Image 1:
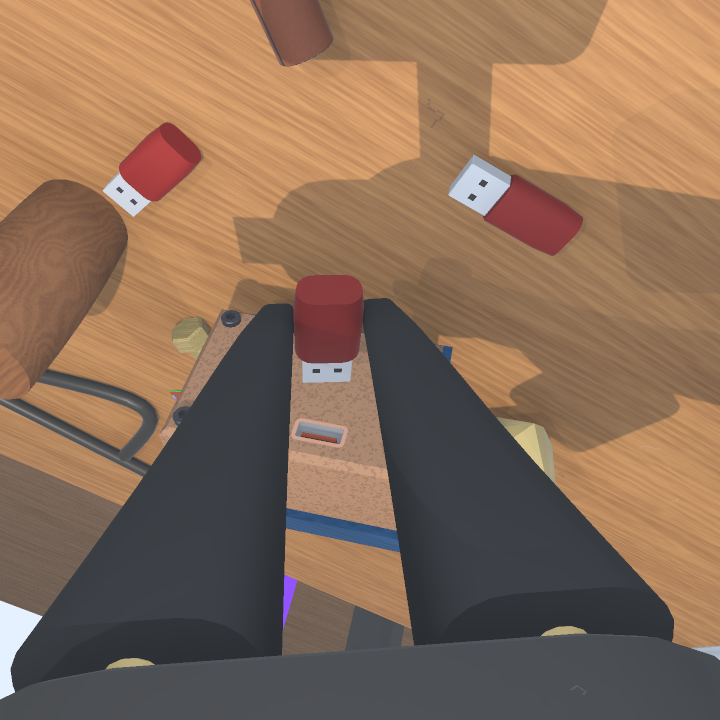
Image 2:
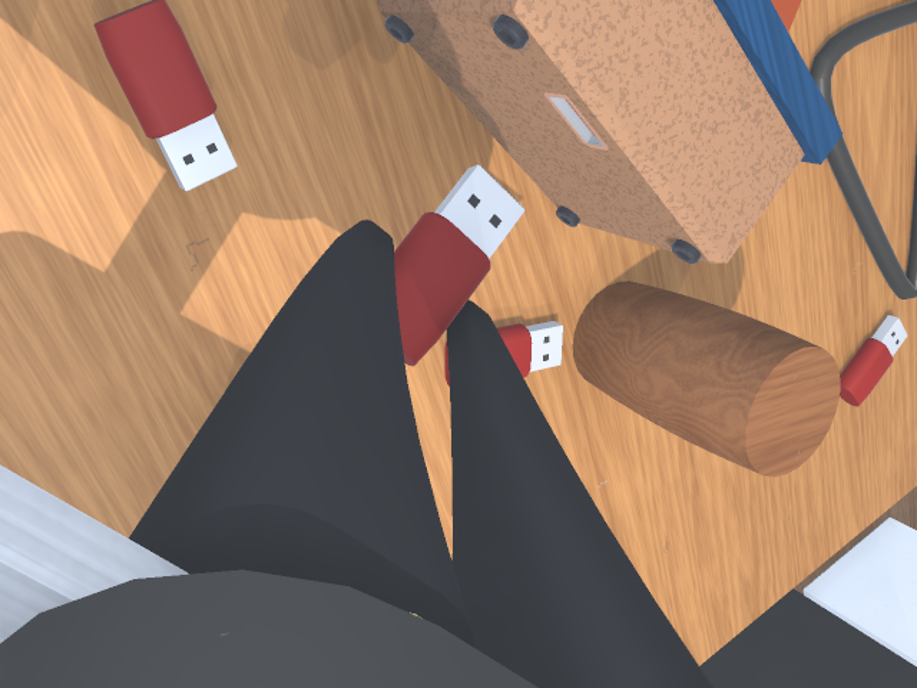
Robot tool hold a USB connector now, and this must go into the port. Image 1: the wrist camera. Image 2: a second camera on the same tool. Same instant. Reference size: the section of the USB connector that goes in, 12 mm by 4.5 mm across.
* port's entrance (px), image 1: (319, 432)
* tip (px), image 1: (326, 375)
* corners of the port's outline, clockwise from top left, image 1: (299, 421), (344, 429), (340, 444), (294, 435)
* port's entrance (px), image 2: (576, 121)
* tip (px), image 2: (497, 188)
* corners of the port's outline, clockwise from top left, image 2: (548, 96), (565, 98), (604, 146), (586, 143)
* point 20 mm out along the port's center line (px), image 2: (509, 212)
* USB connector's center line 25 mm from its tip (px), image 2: (415, 297)
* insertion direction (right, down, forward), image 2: [0.59, -0.80, 0.08]
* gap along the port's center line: 0.017 m
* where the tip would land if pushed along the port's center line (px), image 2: (551, 115)
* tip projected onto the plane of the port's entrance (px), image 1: (328, 413)
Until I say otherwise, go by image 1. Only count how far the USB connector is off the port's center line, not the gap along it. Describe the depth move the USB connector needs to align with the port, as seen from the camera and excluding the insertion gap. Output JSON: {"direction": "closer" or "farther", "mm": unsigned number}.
{"direction": "closer", "mm": 6}
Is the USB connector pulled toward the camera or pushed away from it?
pushed
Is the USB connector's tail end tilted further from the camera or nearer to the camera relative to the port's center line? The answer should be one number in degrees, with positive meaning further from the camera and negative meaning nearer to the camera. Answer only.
-8
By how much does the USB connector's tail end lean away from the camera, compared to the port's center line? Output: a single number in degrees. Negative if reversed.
-8
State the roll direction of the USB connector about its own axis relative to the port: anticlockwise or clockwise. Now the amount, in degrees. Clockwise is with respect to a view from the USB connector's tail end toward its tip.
anticlockwise, 17°
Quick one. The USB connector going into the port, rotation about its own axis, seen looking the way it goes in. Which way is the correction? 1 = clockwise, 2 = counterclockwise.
1
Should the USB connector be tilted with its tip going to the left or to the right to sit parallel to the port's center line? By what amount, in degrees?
right, 3°
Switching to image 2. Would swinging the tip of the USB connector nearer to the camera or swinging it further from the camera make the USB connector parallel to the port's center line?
nearer
